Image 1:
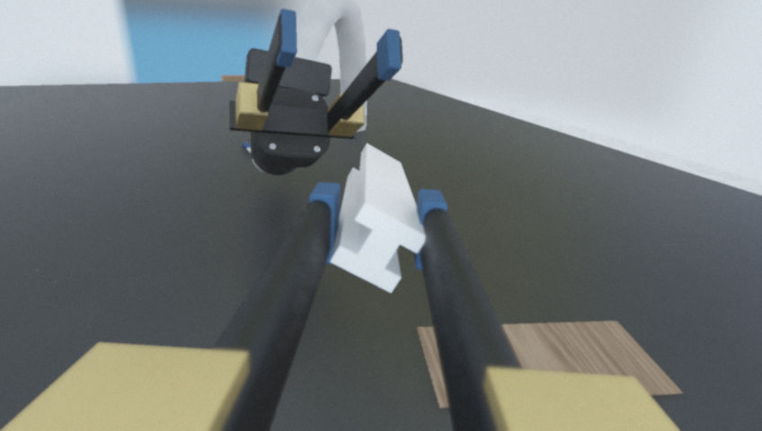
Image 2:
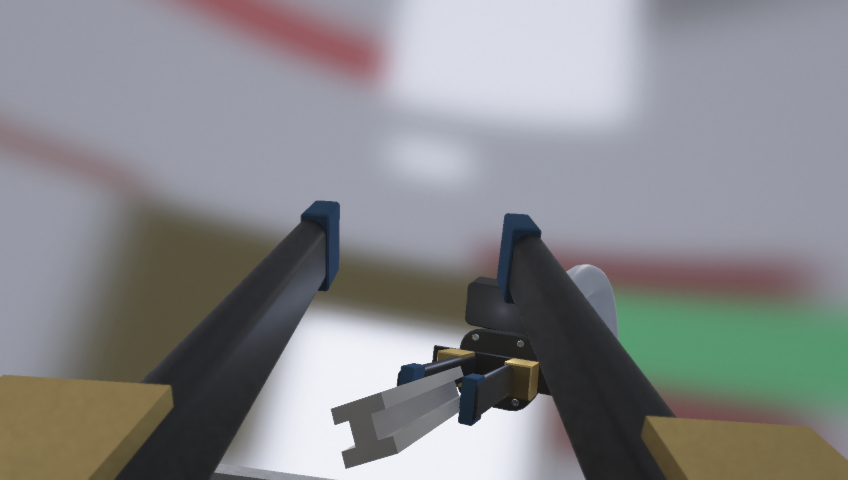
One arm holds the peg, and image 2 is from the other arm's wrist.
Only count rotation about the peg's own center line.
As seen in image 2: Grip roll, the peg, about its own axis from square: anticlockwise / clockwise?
Anticlockwise

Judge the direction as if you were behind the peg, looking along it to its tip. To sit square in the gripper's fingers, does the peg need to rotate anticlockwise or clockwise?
Anticlockwise

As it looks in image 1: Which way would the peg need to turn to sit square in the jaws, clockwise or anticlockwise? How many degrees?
Anticlockwise, 26°

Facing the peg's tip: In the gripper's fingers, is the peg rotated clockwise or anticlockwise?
Anticlockwise
